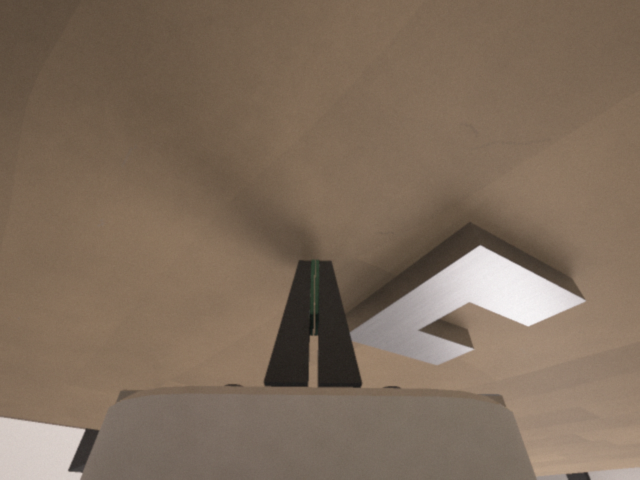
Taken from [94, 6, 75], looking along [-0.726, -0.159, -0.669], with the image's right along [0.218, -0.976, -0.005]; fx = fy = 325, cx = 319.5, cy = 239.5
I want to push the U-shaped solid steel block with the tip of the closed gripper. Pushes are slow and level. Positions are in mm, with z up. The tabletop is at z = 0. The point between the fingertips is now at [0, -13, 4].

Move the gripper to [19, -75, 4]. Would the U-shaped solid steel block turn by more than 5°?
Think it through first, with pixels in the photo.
The push goes from [315, 272] to [497, 263].
In the photo, it goes mostly right.
The center of mass is at [444, 307].
The push's line passes above the center of mass.
Pushing right, above the center of mass, turns it clockwise.
Answer: Yes
